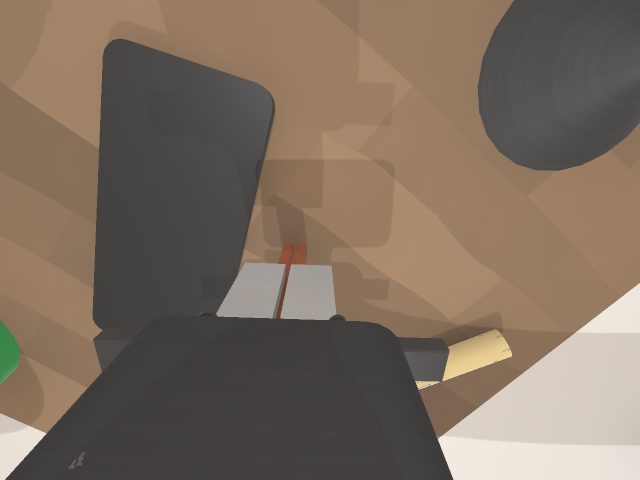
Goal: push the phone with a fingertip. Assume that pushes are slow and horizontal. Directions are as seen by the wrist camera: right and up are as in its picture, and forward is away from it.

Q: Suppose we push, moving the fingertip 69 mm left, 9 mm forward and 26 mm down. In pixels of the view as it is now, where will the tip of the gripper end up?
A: (173, 299)

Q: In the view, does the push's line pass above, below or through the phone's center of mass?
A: Below it

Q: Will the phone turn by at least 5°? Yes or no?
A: Yes
